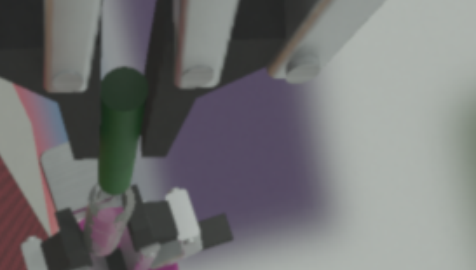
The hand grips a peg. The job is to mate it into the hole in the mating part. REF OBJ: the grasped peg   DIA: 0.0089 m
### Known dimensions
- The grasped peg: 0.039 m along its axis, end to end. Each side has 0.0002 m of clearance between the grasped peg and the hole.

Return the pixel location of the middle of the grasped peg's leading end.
[114, 179]

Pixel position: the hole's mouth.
[111, 200]

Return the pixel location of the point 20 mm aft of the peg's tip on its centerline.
[118, 141]

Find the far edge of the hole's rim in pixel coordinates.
[115, 185]

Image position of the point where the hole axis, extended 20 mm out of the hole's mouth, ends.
[120, 172]

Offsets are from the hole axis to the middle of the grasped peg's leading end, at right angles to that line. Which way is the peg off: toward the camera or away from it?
Away from the camera, 1.2 mm.
